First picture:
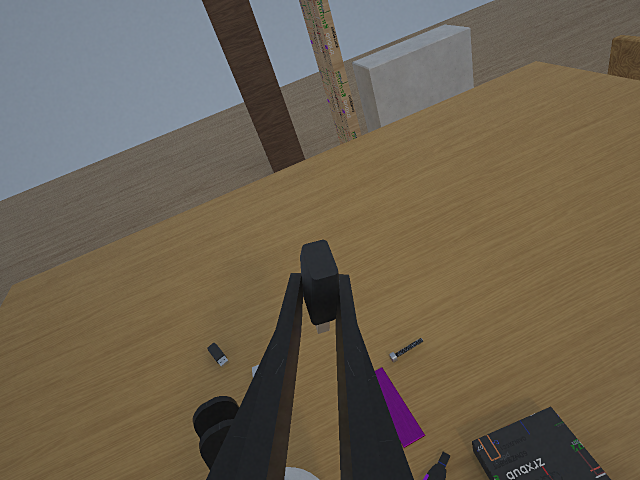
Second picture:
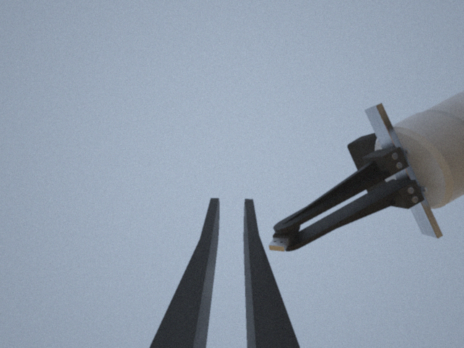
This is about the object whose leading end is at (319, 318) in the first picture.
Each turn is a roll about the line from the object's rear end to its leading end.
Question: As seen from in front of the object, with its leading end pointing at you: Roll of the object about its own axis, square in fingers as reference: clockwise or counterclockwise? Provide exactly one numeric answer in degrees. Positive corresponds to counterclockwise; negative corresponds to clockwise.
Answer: -19.1
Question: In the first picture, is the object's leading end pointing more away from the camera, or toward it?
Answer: away
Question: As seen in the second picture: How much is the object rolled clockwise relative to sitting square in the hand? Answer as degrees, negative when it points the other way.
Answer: +19.1
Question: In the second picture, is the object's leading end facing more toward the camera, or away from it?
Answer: toward
